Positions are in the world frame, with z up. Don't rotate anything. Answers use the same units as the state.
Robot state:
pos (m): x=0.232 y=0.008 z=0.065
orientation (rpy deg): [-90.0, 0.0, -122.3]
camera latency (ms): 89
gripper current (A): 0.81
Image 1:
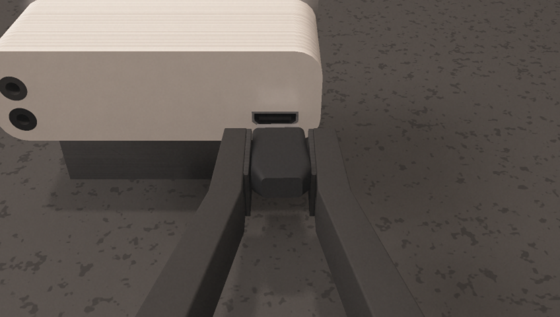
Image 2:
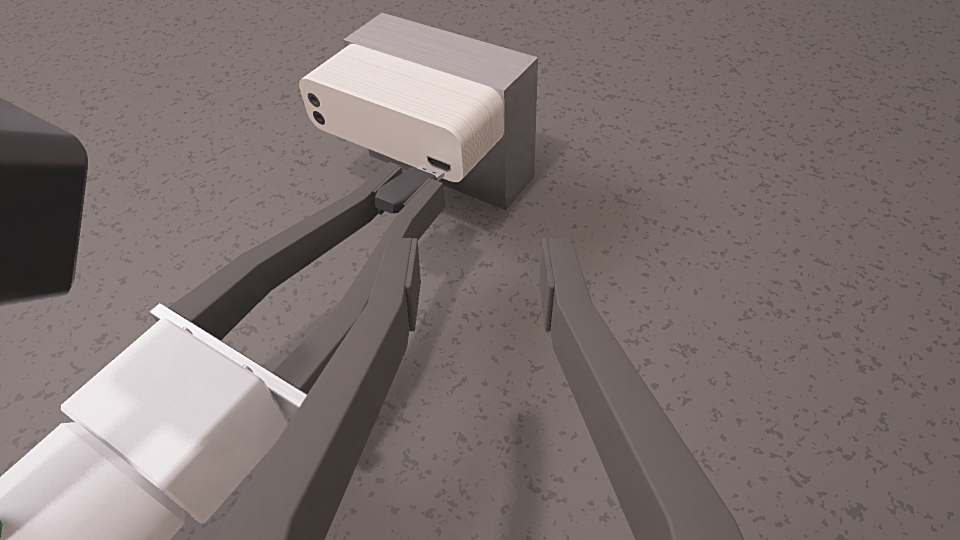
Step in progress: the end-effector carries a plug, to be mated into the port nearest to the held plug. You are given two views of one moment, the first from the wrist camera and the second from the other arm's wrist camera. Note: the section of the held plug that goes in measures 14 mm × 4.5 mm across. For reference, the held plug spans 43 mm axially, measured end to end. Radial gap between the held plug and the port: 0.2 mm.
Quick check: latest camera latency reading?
89 ms
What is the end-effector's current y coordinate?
0.008 m
